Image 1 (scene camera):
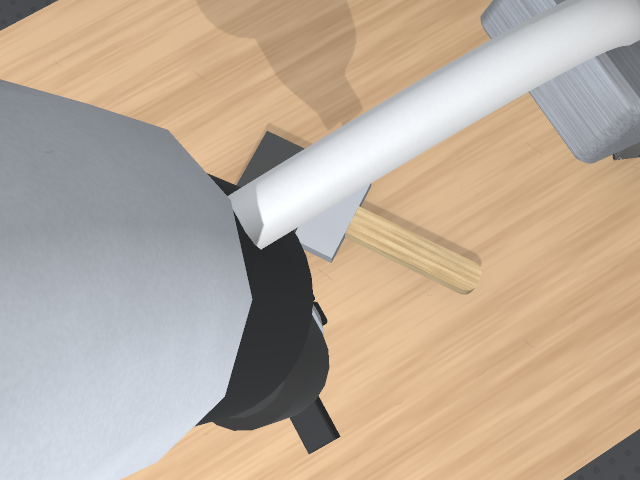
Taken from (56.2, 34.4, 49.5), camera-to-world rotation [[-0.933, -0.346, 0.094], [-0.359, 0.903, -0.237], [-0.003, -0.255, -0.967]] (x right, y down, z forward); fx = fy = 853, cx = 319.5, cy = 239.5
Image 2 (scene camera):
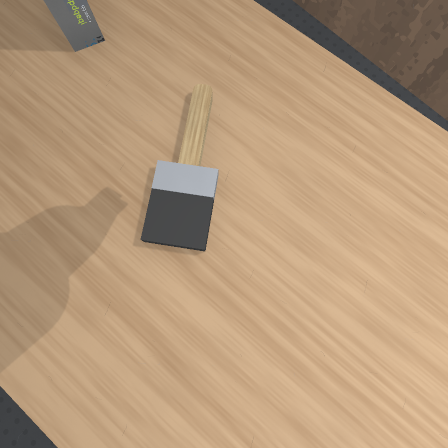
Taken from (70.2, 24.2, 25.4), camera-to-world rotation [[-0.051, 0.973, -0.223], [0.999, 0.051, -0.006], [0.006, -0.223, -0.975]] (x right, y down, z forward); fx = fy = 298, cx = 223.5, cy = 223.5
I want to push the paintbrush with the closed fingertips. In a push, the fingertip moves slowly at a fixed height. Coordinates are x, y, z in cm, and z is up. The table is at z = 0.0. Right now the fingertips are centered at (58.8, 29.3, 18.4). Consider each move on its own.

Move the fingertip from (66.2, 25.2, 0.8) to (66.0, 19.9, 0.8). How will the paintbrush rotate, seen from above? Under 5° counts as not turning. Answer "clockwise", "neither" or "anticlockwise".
clockwise

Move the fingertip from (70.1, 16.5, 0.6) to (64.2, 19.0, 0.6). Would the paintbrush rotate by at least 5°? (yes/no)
no

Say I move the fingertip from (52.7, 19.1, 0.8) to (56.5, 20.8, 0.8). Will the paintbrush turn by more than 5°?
Yes.

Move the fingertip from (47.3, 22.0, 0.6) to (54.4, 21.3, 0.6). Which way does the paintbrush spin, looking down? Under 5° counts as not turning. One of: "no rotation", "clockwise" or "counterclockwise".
no rotation

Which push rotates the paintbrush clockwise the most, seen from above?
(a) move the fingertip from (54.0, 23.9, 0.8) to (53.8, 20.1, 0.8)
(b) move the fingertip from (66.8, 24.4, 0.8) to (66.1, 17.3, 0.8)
(b)

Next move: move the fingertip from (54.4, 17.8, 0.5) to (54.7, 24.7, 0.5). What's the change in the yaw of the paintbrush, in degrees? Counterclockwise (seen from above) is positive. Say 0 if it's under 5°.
-31
